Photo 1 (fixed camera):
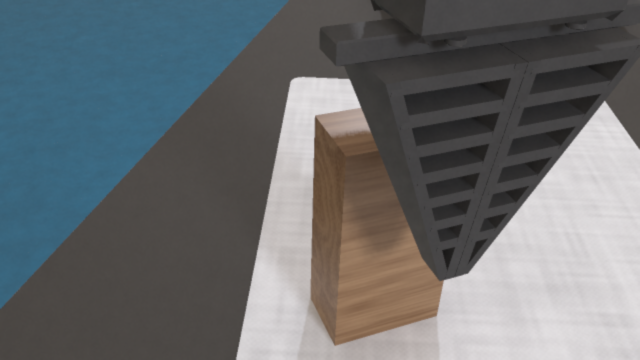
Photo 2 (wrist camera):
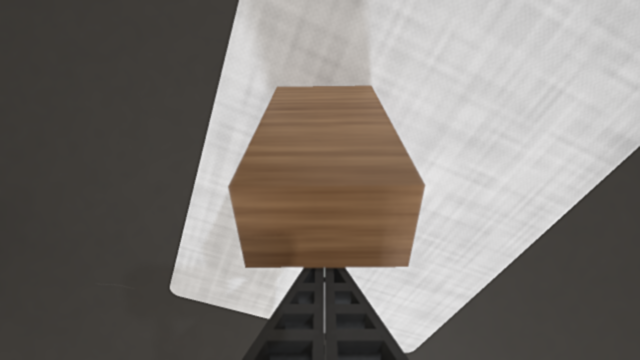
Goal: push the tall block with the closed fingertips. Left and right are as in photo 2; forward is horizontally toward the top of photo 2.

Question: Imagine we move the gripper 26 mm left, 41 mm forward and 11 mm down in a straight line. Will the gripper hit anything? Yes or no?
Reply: Yes
